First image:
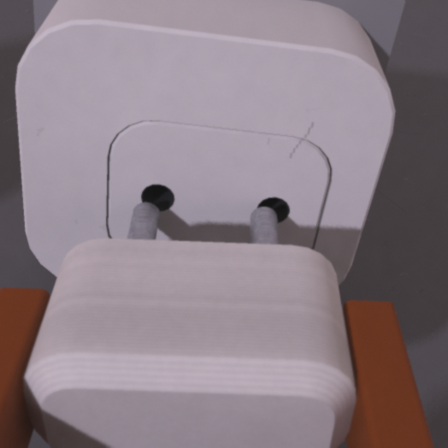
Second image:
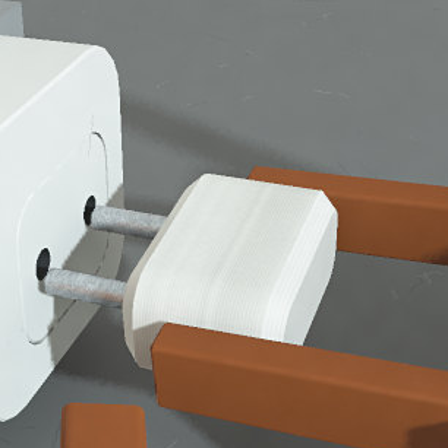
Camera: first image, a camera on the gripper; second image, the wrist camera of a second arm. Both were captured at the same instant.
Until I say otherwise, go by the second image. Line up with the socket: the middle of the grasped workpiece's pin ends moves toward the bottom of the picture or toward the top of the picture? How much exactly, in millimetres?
up, 2 mm
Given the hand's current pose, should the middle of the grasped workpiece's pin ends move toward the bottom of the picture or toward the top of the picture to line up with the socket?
up
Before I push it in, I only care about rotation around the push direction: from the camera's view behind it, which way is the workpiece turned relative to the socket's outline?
Counterclockwise
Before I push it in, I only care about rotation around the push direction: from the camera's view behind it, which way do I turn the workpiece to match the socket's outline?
Clockwise
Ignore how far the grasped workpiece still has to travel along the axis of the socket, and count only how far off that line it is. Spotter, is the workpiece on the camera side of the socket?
Yes
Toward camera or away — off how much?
1 mm toward the camera.
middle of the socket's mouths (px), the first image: [215, 204]
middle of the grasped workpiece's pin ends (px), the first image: [205, 213]
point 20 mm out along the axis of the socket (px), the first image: [211, 288]
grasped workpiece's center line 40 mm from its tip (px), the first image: [189, 423]
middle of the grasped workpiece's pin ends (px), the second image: [71, 247]
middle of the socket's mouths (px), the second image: [67, 236]
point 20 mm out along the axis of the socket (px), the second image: [178, 256]
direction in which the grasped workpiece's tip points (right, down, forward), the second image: [-0.91, -0.17, 0.39]
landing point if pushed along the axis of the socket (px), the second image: [63, 245]
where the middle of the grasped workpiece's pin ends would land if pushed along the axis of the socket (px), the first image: [205, 208]
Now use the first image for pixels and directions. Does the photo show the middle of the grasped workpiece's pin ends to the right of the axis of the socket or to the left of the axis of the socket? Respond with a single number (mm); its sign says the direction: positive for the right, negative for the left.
-2
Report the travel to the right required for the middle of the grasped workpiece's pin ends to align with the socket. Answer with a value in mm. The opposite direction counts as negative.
2
